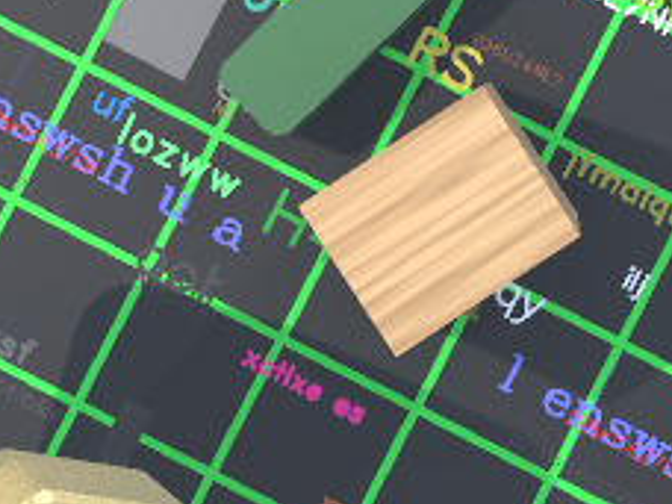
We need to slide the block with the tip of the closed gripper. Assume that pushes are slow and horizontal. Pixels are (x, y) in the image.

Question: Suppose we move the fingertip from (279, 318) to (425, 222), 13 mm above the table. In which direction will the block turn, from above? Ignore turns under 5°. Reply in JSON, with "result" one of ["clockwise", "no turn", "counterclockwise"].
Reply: {"result": "no turn"}
